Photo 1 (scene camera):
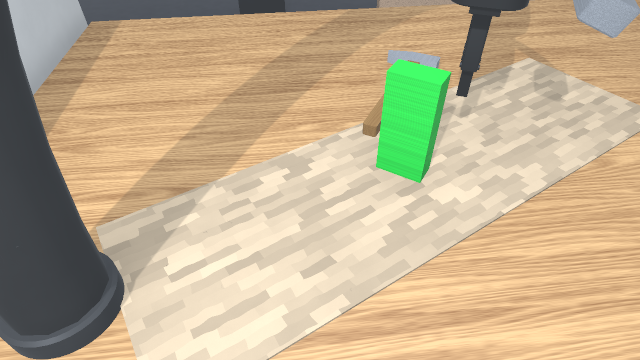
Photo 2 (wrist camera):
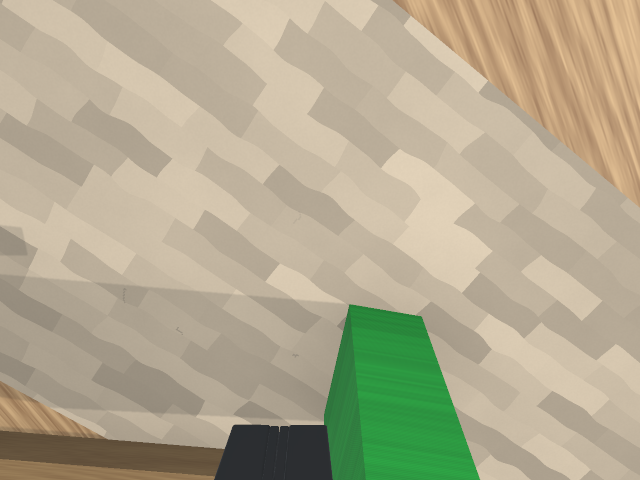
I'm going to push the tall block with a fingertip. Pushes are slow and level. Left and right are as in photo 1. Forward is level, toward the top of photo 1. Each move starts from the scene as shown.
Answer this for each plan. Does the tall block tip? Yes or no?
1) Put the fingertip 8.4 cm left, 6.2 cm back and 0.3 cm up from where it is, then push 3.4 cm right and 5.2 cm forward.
Yes
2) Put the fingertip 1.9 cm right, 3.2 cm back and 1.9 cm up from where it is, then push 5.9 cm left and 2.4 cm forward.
Yes
